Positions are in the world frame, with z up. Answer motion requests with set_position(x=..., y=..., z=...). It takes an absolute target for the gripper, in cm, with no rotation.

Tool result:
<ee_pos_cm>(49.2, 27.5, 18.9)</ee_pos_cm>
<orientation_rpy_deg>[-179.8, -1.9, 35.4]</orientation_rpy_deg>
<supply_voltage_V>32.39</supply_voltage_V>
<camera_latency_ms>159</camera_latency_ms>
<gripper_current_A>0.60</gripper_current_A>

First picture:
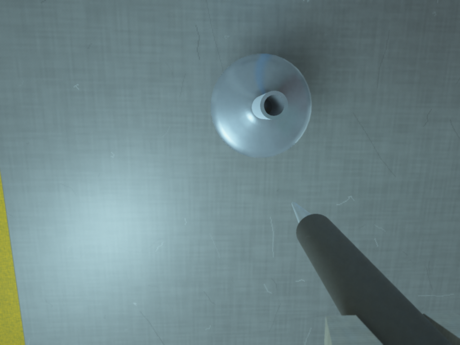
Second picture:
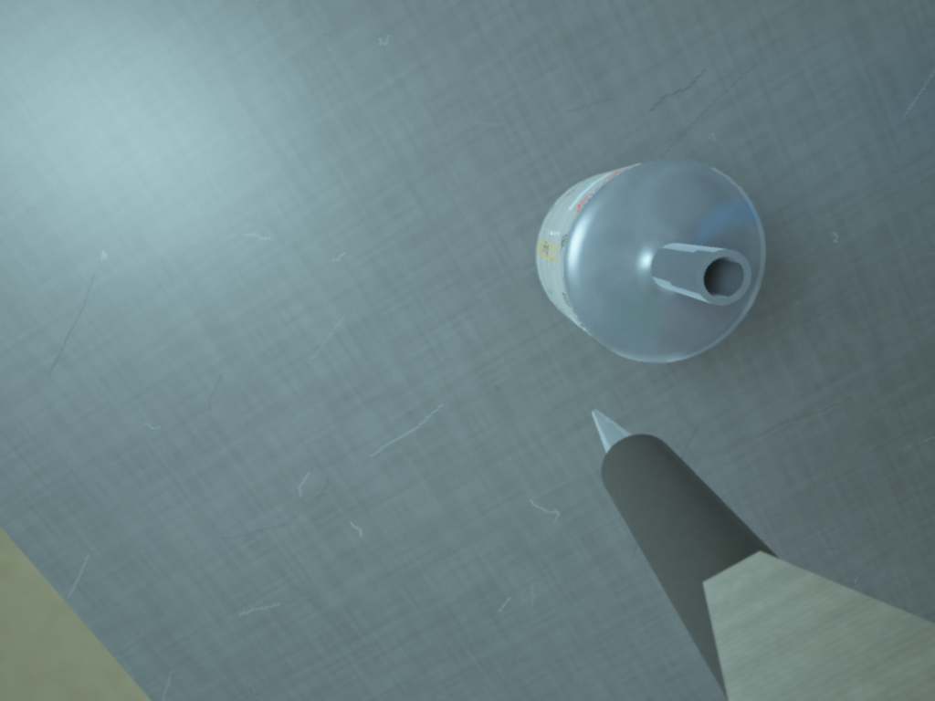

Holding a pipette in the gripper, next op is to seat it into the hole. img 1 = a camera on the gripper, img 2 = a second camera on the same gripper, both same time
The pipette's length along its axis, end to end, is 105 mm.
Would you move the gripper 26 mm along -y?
set_position(x=49.2, y=24.9, z=18.9)

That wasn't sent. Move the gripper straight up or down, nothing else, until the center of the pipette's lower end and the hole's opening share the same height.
set_position(x=49.2, y=27.5, z=17.3)

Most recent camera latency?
159 ms
